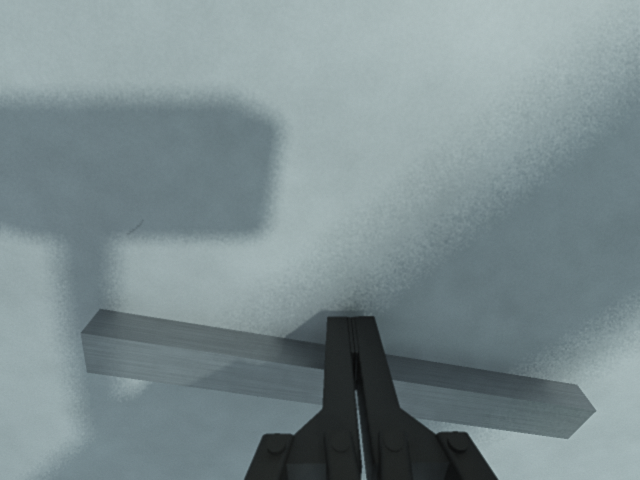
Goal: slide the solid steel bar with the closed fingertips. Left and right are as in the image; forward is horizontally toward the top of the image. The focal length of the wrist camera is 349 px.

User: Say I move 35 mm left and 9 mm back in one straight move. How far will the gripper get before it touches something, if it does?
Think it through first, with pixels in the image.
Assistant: Path of the gripper's tip: (350, 335) to (257, 353)
Height above the table: 6 mm to 6 mm
After 4 mm, a finger hits the solid steel bar at (315, 368).
Answer: About 4 mm

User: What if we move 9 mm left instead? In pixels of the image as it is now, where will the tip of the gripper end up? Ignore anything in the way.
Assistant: (325, 335)
